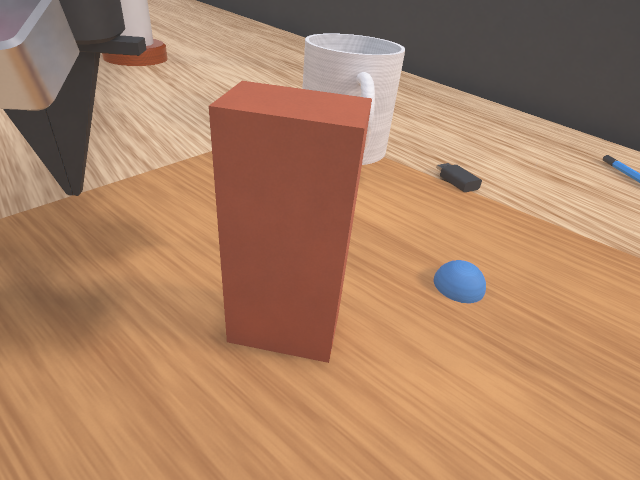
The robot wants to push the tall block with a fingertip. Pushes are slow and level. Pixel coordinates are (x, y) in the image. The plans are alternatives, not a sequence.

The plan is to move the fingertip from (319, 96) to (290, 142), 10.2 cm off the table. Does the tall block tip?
Yes

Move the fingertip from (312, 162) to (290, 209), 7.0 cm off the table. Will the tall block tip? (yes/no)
yes
